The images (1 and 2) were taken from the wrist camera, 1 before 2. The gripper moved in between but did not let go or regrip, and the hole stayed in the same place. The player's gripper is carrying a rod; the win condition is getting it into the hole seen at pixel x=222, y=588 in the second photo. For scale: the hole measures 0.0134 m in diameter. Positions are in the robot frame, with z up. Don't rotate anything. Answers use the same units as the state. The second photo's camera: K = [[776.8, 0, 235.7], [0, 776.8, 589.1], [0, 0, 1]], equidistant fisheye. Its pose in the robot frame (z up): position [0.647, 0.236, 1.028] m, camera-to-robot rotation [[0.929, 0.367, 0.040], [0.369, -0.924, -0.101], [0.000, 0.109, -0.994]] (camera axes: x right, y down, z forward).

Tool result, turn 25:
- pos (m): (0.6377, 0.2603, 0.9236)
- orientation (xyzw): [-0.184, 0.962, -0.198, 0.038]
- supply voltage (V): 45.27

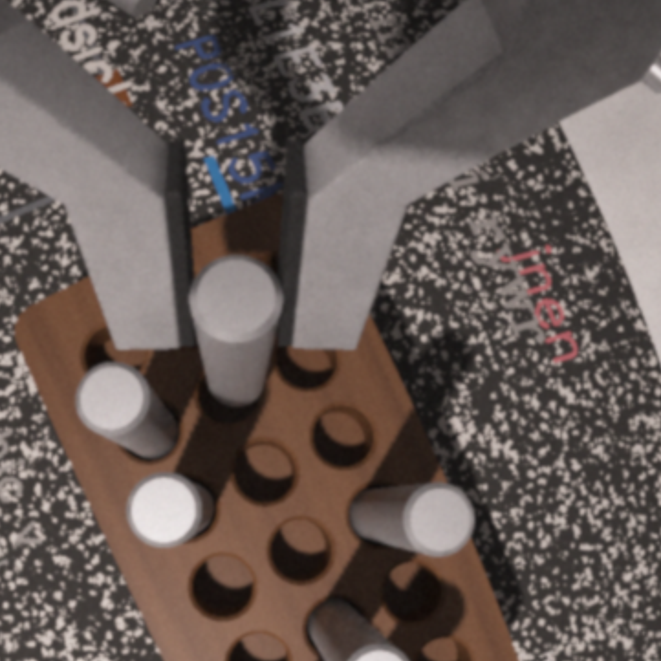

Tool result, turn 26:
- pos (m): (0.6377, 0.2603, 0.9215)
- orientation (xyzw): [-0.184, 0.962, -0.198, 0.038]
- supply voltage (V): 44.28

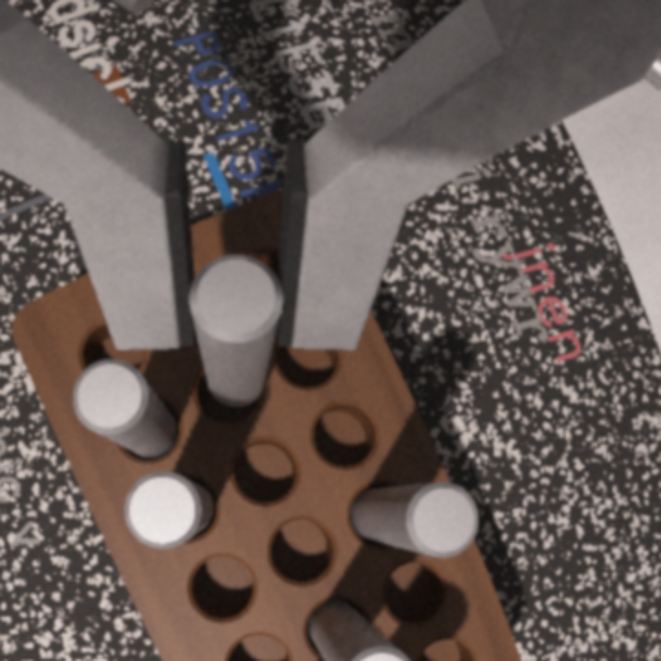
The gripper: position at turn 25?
(0.6377, 0.2603, 0.9236)
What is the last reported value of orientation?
[-0.184, 0.962, -0.198, 0.038]
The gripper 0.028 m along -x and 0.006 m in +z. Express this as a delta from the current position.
(-0.0280, 0.0000, 0.0060)
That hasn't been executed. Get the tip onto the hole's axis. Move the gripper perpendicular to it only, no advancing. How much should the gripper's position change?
(0.0132, -0.0412, 0.0000)
